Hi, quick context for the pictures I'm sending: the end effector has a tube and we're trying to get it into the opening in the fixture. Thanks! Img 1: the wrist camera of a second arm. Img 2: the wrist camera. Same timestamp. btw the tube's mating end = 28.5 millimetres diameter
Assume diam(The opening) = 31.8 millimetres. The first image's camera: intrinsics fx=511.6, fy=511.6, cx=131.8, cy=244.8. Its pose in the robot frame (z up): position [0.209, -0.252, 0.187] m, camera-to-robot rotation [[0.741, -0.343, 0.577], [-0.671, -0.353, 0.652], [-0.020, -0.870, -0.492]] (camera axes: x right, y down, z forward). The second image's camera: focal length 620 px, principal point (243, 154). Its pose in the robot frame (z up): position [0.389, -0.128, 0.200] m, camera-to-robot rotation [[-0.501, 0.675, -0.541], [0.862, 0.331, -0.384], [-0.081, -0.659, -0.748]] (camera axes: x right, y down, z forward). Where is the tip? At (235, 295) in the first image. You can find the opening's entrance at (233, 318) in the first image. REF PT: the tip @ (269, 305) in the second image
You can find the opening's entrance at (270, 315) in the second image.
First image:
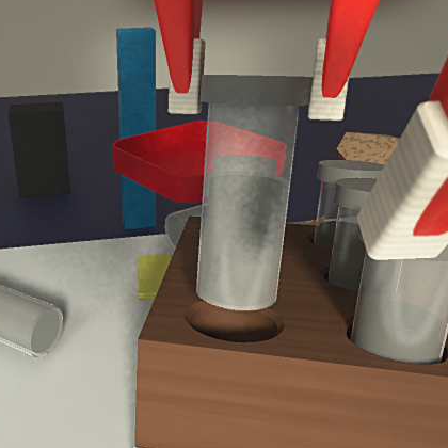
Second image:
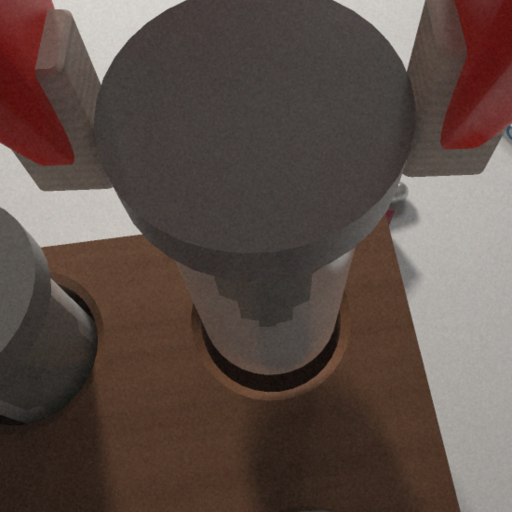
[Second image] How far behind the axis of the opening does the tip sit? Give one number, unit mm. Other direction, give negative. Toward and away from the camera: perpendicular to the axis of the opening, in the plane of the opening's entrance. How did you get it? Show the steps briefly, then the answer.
The second image: tip at (269, 305), opening at (270, 315)
The first image: tip at (235, 295), opening at (233, 318)
Let g be the gap along the axis, d the offset away from the second image's camera, and s the offset to the right in the second image
s ≈ 0.0 mm
In the second image it looks 2.1 mm out along the axis: 0.27 g + 0.96 d = 2.1
In the first image it looks 8.2 mm out along the axis: 0.9 g - 0.43 d + 0.02 s = 8.2
Solving: g = 9.0 mm, d = -0.3 mm
Answer: -0.3
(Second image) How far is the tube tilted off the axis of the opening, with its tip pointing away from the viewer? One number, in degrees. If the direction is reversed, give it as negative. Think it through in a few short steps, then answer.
If it were straight, the tube would be seen about 16° from end-on
It's seen about 16° from end-on
Its back end leans 16 - 16 = 0°
Answer: 0
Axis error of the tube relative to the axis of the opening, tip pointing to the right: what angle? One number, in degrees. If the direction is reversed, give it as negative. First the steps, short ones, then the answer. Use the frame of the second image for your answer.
Tip at (269, 305)
50 mm back along its center line: (261, 204)
If it were straight, that would be at (261, 204)
The difference has a component of 0.0 px to the left
At about 7.03 px/mm, that's 0.0 / 7.03 = 0.0 mm
Its back end leans asin(0.0 / 50) = 0° that way
Answer: 0
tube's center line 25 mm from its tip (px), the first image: (241, 229)
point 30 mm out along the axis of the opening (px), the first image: (240, 240)
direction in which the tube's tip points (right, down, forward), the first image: [-0.02, 0.95, 0.31]
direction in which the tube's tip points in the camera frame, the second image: [0.06, 0.50, 0.86]
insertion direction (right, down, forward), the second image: [0.06, 0.50, 0.86]
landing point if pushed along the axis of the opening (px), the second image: (270, 317)
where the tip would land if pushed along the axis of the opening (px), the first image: (233, 318)
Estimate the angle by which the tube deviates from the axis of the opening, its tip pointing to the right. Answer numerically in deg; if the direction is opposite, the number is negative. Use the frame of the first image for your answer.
0
